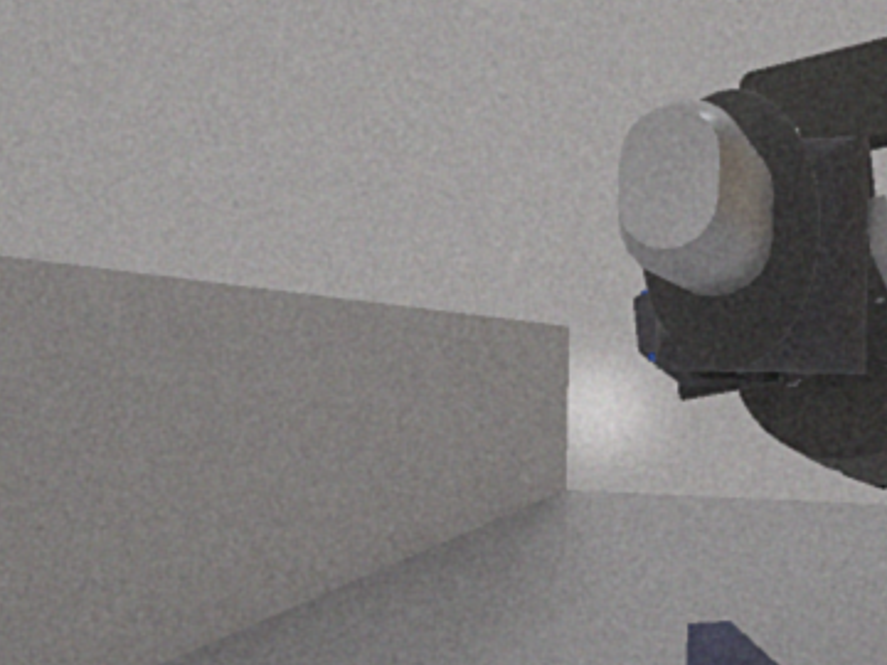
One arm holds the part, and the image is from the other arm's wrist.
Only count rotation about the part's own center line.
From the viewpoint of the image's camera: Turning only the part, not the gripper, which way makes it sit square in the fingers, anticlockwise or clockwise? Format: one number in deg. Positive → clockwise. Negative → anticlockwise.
-12
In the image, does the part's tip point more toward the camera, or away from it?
toward
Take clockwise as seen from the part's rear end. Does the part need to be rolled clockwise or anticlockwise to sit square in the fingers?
clockwise
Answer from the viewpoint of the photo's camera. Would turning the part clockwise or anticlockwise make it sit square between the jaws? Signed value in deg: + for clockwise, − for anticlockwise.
-12
